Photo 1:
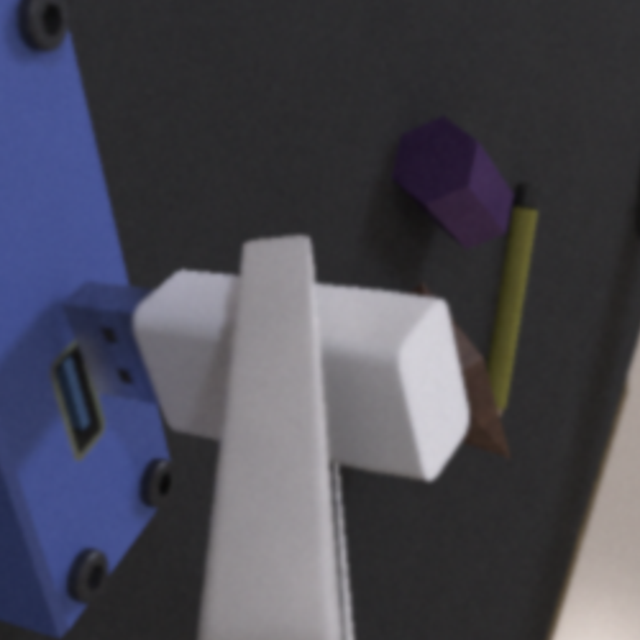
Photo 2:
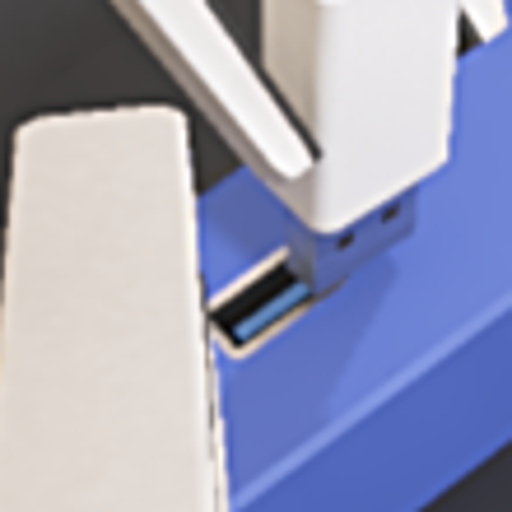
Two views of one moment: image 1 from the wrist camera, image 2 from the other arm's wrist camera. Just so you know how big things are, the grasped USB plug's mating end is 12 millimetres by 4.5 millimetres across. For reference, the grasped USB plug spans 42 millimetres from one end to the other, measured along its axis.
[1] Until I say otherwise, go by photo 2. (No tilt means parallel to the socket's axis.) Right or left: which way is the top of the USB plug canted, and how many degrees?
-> Right, 2 degrees
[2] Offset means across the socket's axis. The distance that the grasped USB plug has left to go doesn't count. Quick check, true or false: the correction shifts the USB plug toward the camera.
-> True
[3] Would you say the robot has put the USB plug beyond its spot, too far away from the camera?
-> Yes
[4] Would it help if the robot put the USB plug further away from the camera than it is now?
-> No
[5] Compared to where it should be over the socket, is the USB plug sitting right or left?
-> right
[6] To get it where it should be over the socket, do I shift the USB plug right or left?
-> left
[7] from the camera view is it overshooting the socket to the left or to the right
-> to the right
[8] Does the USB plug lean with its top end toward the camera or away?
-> away
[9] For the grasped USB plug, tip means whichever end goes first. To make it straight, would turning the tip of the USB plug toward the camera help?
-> No
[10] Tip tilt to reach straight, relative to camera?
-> 10° away from the camera.
